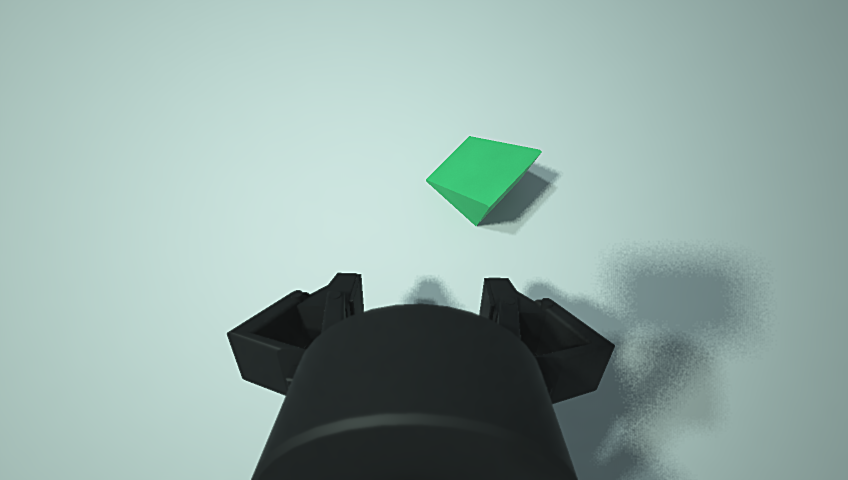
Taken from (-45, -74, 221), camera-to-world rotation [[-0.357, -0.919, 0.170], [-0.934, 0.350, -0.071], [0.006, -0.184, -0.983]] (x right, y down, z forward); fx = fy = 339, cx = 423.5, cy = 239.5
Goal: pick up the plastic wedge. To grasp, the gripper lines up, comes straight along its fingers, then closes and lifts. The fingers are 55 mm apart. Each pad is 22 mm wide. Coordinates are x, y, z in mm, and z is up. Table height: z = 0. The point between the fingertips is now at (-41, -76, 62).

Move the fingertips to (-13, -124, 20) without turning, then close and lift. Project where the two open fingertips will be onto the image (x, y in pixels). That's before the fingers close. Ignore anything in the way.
(435, 223) and (525, 226)

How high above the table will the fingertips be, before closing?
20 mm

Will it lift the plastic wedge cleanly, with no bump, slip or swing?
No
